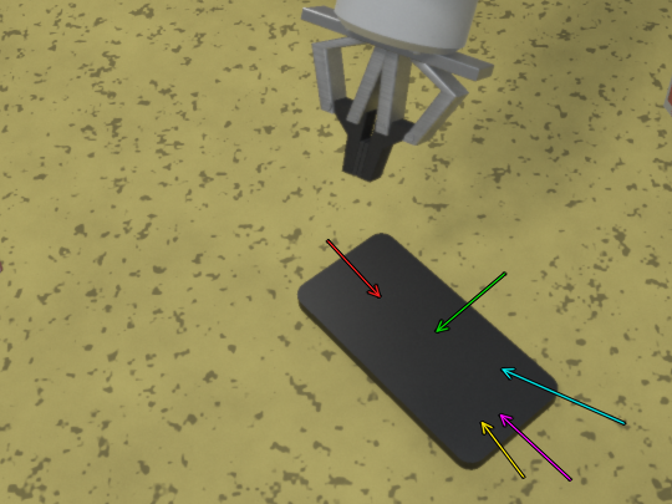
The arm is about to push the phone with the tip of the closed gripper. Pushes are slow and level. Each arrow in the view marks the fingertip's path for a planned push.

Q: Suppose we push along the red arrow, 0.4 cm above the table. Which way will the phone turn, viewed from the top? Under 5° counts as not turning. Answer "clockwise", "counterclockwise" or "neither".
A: neither
